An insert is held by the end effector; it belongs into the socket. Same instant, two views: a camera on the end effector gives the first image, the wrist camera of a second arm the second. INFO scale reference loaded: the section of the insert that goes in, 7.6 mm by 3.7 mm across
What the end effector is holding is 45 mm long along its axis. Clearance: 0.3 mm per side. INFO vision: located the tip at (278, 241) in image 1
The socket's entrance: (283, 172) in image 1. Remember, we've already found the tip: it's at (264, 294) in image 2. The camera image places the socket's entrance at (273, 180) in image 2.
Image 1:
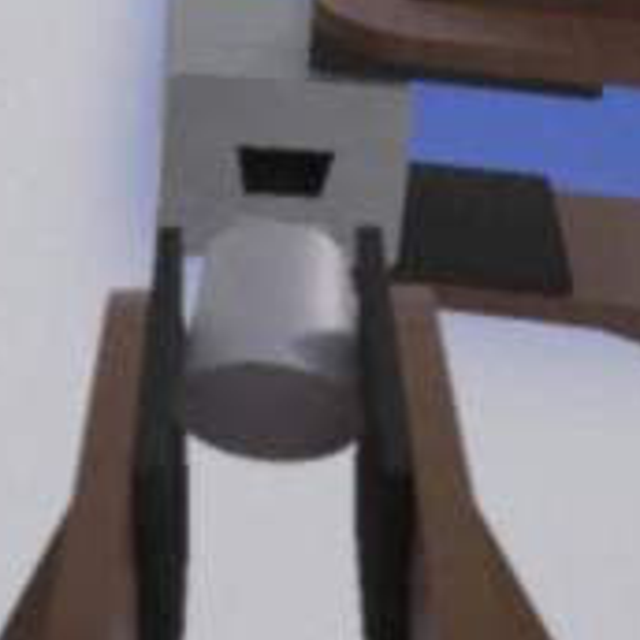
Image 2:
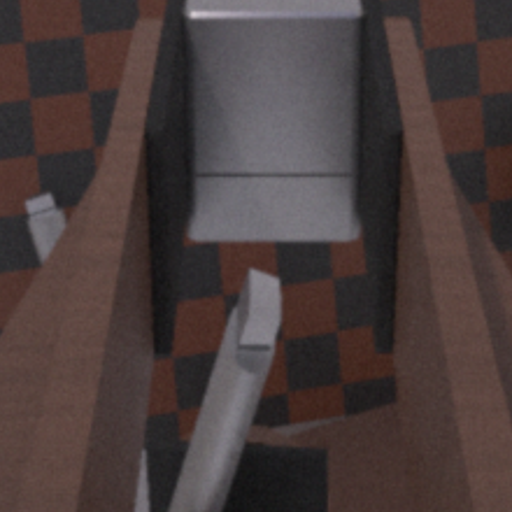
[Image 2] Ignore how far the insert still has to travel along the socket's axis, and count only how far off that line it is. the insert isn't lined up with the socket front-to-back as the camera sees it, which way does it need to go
forward, toward the camera
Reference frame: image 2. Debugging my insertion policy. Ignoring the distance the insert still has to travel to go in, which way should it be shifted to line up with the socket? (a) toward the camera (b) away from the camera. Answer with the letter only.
a
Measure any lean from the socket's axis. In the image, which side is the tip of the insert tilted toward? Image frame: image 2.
Right
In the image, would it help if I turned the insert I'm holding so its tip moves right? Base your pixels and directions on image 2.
No
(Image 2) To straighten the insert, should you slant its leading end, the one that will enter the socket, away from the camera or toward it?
away
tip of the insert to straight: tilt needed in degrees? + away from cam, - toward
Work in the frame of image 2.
+5°
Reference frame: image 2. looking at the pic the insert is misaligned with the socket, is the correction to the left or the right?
to the right
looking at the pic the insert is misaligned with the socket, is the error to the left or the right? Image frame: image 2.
to the left
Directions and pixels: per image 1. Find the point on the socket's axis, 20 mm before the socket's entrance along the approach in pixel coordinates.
(298, 284)
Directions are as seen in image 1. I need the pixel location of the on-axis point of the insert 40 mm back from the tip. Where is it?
(269, 388)
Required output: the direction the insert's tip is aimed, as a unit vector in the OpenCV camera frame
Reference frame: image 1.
[0.05, -0.03, 1.00]
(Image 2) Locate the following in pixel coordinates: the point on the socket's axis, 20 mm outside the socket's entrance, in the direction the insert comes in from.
(273, 341)
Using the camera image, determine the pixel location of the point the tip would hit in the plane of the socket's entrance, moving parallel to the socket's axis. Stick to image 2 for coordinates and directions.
(264, 173)
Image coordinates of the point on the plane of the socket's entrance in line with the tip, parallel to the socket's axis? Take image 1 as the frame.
(269, 161)
